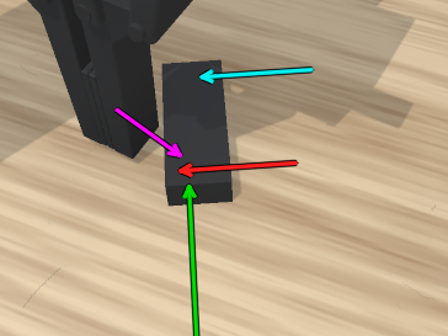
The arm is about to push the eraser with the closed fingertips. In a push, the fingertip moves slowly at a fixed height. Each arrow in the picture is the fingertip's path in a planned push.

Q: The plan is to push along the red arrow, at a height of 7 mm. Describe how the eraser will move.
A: It slides, and turns clockwise by about 45° (seen from above).
